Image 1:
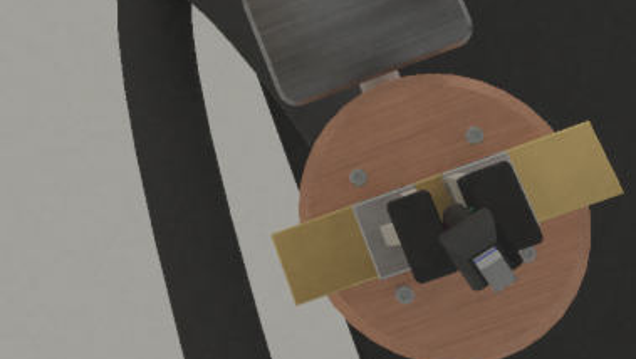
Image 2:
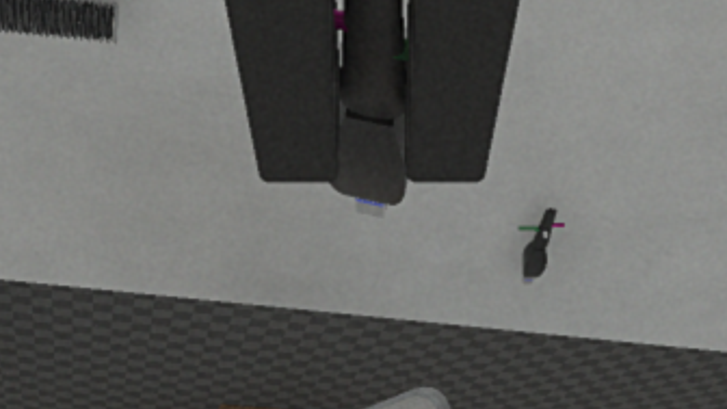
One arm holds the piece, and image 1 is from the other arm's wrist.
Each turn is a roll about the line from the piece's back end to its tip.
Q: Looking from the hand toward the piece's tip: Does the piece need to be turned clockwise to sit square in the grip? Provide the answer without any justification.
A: no
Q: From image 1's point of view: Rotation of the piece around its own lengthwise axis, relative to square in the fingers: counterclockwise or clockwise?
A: counterclockwise
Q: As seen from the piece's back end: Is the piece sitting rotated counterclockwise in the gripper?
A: no
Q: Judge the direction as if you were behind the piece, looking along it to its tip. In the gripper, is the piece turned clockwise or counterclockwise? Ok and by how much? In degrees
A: clockwise, 12.4°
